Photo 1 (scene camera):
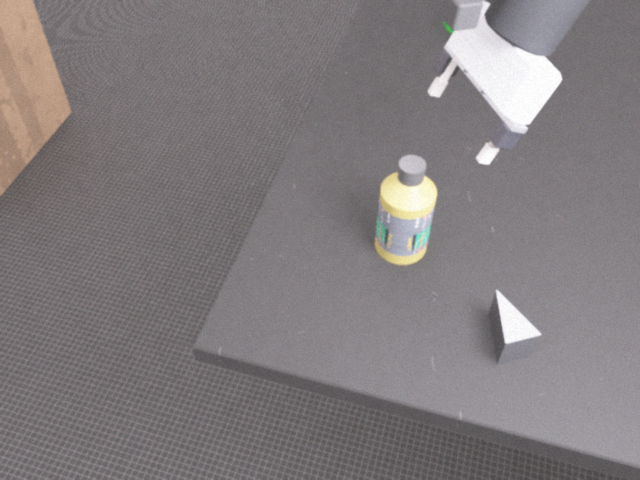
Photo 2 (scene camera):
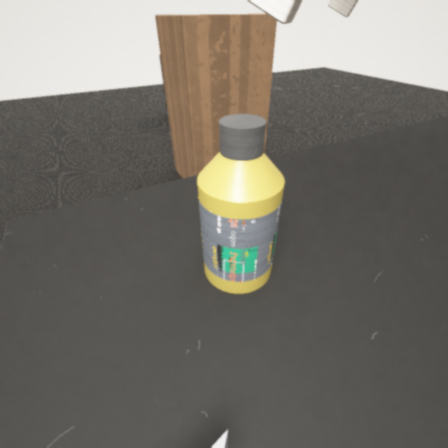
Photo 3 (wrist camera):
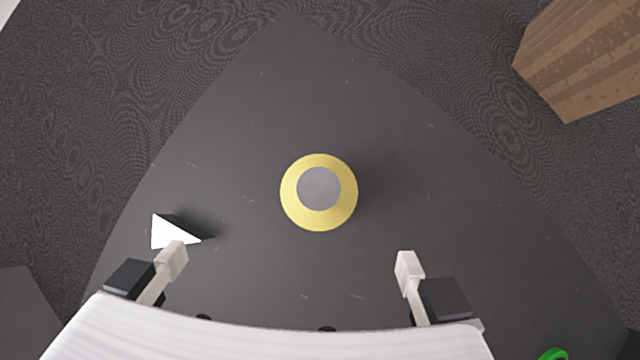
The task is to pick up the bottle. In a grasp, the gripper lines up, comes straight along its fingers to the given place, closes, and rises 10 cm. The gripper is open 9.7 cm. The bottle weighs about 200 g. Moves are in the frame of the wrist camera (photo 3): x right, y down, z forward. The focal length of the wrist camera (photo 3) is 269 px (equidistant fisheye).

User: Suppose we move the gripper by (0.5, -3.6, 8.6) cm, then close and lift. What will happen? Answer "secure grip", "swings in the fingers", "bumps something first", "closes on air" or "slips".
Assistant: secure grip

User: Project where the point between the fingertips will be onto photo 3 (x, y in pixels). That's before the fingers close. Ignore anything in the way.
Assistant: (307, 178)

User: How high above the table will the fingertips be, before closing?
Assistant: 9.6 cm

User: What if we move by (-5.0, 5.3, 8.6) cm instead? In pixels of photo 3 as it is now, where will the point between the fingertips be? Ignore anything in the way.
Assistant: (239, 288)

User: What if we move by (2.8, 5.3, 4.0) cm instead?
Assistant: (341, 319)

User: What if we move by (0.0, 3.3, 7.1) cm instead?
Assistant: (299, 274)

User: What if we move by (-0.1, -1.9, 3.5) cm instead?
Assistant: (292, 208)
